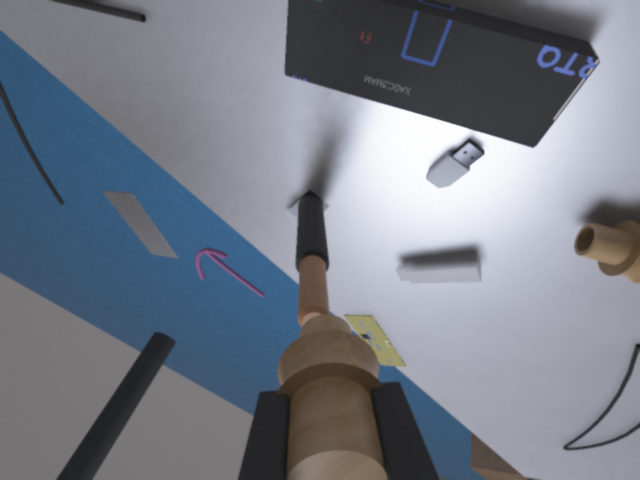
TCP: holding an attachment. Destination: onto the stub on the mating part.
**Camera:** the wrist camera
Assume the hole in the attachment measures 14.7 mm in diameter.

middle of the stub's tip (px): (314, 321)
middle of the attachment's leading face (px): (326, 336)
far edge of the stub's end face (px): (314, 330)
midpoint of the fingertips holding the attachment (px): (331, 406)
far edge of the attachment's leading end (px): (326, 356)
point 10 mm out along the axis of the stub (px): (314, 338)
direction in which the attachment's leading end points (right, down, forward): [-0.03, -0.38, 0.92]
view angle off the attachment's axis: 38°
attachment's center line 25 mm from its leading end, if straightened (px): (330, 394)
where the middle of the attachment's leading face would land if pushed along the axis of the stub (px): (323, 305)
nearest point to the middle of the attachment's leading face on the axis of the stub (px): (314, 352)
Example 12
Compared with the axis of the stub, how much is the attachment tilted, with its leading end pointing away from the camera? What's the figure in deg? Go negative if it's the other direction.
+5
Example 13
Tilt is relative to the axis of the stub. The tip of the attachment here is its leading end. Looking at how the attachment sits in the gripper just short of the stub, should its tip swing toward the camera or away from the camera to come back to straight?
Its tip should swing 5° toward the camera.
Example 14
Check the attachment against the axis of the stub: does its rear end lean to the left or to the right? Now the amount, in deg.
0°
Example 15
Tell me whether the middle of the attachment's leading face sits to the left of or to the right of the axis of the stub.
right
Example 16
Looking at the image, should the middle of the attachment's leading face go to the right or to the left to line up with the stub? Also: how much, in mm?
left, 4.4 mm
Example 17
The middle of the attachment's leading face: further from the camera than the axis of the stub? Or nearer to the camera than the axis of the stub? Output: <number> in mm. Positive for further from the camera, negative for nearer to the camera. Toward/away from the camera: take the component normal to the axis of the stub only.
-8.2
